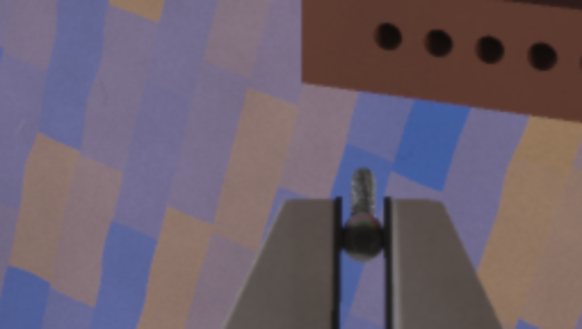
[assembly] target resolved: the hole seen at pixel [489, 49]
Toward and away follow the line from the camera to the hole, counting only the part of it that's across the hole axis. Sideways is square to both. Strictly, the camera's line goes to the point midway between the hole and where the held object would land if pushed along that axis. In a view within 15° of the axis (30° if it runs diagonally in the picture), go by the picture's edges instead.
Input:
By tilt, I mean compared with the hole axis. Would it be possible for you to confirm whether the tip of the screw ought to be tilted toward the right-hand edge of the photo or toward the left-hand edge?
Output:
It ought to be tilted toward the right-hand edge.
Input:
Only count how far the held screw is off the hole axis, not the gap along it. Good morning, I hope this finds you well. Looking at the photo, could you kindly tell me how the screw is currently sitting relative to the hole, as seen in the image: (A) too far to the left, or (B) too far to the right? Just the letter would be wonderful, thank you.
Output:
A
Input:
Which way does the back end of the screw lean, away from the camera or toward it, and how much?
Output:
Toward the camera, 18 degrees.
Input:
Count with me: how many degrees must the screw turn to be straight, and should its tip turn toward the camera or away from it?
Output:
18 degrees, toward the camera.
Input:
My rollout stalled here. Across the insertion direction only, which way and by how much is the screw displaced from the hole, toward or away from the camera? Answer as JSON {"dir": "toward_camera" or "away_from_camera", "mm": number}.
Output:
{"dir": "away_from_camera", "mm": 4.0}
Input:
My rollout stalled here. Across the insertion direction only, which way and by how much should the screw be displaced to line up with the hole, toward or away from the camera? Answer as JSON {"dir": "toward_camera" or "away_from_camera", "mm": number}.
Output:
{"dir": "toward_camera", "mm": 4.0}
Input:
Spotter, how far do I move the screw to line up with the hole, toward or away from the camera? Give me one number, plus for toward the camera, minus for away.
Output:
+4.0 mm
